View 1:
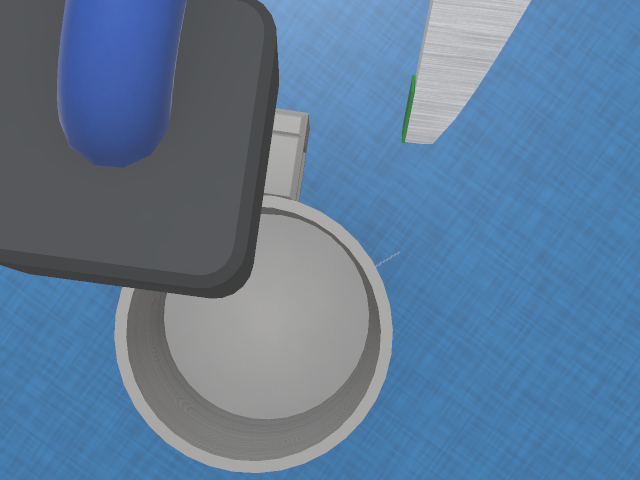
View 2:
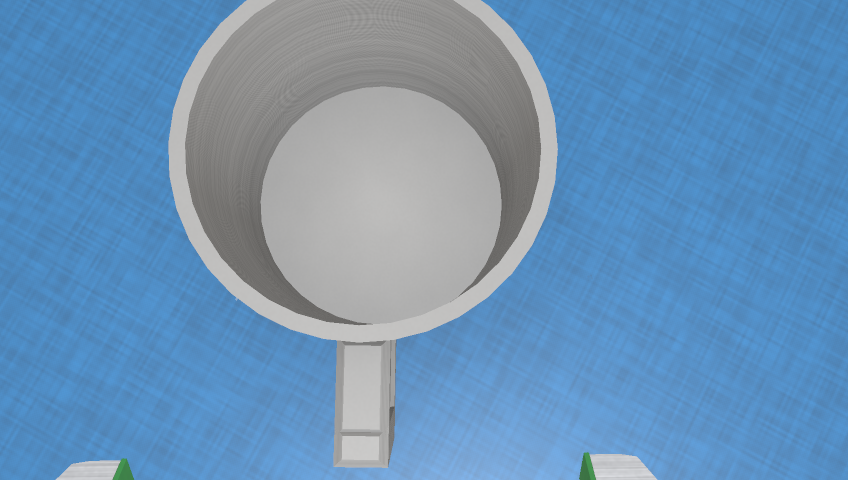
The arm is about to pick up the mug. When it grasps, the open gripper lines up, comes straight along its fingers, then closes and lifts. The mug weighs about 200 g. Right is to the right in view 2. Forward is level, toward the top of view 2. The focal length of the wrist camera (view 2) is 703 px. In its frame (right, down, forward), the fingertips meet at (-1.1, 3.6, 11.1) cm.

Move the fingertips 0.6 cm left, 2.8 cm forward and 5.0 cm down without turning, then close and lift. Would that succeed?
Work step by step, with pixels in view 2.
Open fingertips: (197, 301) and (502, 298)
Their height above the table: 5.6 cm
Way in: clear.
The fingers overlap it by 1.8 cm from their tips.
Width at the pads: 2.0 cm
Once gripped, the pads press on it head-on.
Weight: about 200 g
Center of mass: (375, 207)
The pads can hold that.
Answer: Yes.

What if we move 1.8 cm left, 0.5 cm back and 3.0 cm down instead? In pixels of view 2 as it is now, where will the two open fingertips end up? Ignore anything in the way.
(100, 466) and (456, 461)

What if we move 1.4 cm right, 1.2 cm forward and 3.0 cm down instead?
(264, 381) and (614, 376)

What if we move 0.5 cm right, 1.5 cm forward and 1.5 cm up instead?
(128, 379) and (634, 373)
